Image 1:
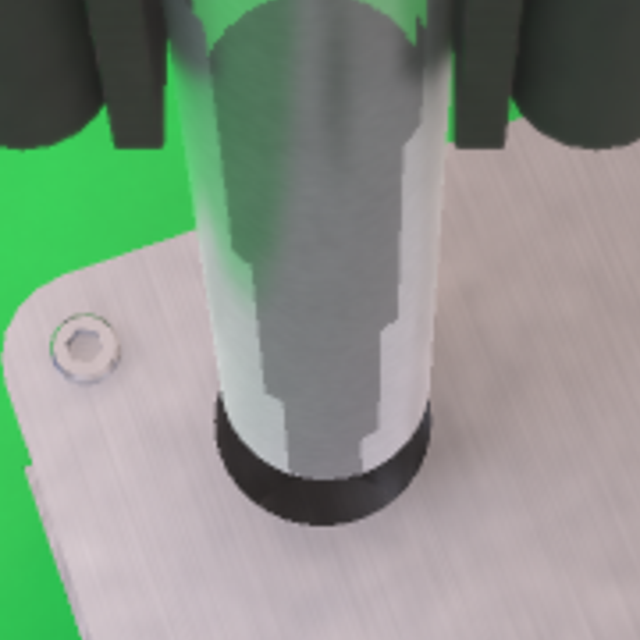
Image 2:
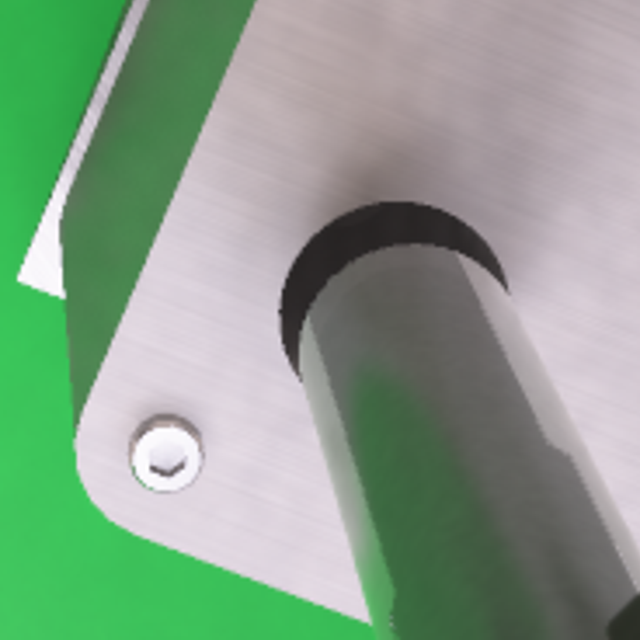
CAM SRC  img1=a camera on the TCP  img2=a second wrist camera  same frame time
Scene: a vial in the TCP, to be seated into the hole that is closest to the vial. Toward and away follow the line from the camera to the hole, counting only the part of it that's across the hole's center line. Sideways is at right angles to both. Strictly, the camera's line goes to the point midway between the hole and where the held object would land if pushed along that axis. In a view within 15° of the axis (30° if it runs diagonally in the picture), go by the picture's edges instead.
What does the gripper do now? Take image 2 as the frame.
It's lined up and straight, so guide it straight in.
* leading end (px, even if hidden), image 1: x=325, y=382
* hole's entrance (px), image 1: x=322, y=420
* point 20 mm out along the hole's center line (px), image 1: x=319, y=320
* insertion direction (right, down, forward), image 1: [0.00, 0.37, 0.93]
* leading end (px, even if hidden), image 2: x=408, y=347
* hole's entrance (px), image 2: x=395, y=314
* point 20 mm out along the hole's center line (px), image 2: x=447, y=446
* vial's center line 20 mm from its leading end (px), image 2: x=466, y=491
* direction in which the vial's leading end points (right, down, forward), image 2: [-0.04, -0.11, 0.99]
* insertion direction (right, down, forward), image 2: [-0.04, -0.10, 0.99]
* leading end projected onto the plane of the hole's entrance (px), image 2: x=392, y=307
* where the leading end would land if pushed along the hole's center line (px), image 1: x=326, y=414
